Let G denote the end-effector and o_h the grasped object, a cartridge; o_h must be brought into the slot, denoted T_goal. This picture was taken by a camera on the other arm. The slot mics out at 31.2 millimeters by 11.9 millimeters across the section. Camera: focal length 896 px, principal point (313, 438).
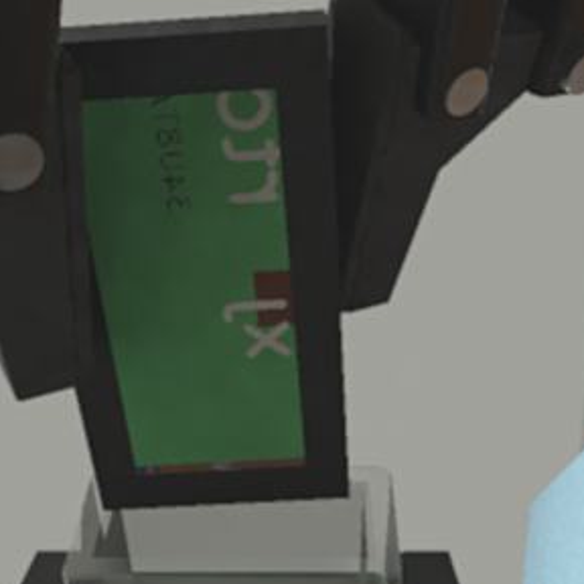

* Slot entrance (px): (237, 517)
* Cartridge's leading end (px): (229, 480)
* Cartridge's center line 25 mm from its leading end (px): (203, 289)
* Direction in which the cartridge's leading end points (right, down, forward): [0.06, 0.84, 0.54]
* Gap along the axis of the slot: 3.0 mm
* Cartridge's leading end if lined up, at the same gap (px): (235, 498)
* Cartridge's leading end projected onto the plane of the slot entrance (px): (230, 498)

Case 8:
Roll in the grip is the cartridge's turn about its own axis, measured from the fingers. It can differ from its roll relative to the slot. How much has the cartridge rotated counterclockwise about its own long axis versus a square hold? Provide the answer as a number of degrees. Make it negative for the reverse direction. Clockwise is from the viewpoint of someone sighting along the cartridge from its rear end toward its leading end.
-30.6

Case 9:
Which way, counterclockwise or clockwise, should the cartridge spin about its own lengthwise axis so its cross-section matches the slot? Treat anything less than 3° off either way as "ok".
ok

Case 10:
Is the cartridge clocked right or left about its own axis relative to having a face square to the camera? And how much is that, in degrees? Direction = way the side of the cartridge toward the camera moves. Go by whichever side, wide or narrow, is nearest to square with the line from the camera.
8.7° left

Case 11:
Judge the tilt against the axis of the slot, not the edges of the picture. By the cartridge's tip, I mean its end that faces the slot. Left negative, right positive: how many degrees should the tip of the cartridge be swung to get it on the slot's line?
-2.8°

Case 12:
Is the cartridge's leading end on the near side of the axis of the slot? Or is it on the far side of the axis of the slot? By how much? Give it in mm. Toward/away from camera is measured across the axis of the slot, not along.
3.4 mm to the far side

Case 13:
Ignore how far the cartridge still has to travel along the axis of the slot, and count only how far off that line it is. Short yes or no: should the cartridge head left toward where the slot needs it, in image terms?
No

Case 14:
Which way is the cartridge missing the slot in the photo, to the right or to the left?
It's missing it to the left.

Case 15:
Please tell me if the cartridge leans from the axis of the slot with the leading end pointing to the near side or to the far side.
Near side
